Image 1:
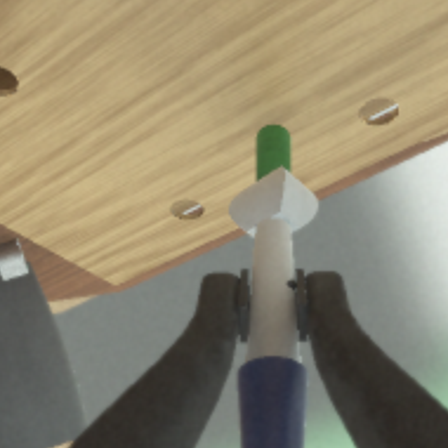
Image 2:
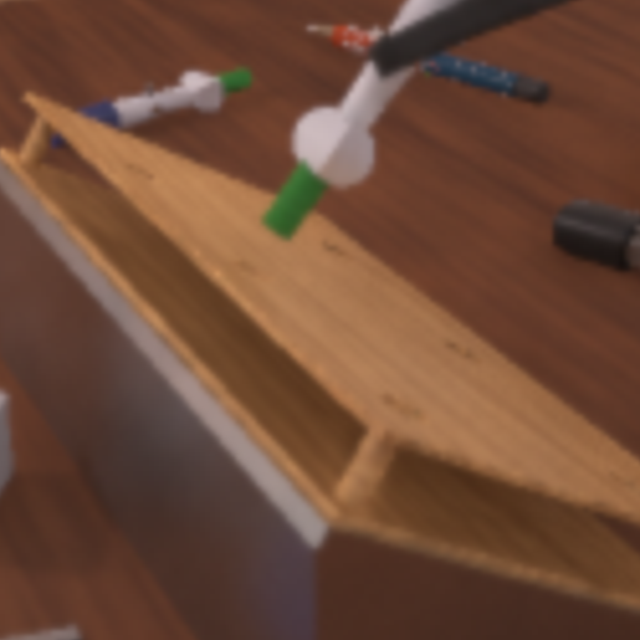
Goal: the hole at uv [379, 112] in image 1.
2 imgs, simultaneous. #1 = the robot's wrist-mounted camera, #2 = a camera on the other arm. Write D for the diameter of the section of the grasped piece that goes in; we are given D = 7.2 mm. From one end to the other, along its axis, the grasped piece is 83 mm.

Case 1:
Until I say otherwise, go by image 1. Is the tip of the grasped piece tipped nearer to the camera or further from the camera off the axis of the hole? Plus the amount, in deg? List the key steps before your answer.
If it were straight, the grasped piece would be seen about 49° from end-on
It's seen about 42° from end-on
Its back end leans 49 - 42 = 7° nearer to the camera, so its tip points further from the camera
Final answer: 7° further
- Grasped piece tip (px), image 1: (273, 137)
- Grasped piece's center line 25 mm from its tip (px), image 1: (273, 225)
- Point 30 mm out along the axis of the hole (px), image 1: (390, 228)
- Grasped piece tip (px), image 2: (274, 230)
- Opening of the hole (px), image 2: (253, 271)
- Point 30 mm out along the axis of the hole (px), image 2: (329, 127)
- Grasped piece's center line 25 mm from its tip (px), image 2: (348, 126)
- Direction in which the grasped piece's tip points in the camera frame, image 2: [-0.56, 0.79, 0.26]
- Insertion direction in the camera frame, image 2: [-0.45, 0.85, 0.27]
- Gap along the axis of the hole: 5.4 mm
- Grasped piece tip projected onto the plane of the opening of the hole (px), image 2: (262, 254)
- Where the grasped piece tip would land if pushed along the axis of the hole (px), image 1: (273, 117)
